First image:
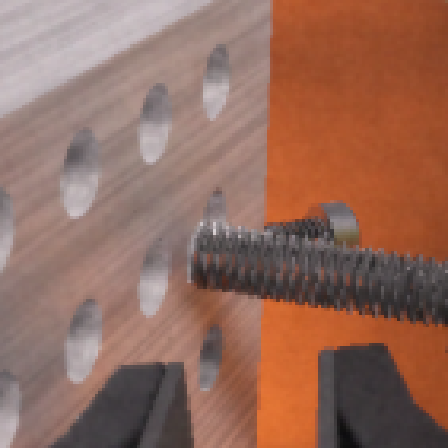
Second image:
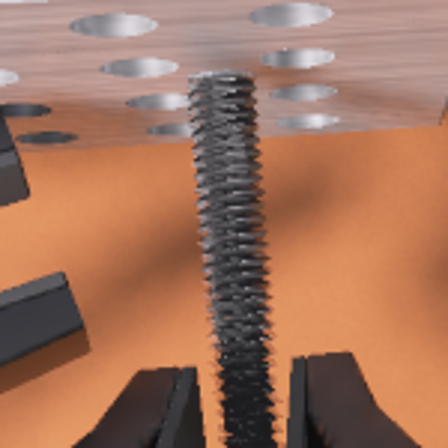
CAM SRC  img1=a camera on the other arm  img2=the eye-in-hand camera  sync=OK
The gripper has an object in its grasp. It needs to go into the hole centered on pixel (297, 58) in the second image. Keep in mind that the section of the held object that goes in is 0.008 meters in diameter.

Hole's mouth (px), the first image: (213, 224)
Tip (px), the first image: (198, 253)
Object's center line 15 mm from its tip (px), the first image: (325, 274)
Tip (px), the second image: (220, 77)
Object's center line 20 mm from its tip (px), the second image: (235, 255)
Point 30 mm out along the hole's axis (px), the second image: (316, 325)
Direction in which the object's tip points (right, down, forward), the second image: [-0.09, -0.99, 0.05]
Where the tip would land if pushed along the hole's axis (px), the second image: (219, 63)
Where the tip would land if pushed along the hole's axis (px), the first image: (185, 251)
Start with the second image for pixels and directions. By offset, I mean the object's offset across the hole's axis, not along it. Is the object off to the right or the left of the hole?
It's off to the left.
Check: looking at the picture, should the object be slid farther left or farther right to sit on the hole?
Farther right
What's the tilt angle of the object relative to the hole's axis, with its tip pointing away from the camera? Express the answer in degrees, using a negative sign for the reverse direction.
0
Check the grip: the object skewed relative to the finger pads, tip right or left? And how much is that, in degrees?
0 degrees
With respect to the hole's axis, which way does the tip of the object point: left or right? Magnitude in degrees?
1 degree left
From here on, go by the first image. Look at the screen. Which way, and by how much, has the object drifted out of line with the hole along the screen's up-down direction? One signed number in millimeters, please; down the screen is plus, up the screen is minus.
+4 mm
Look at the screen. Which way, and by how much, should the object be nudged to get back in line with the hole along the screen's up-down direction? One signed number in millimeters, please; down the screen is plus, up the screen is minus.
-4 mm
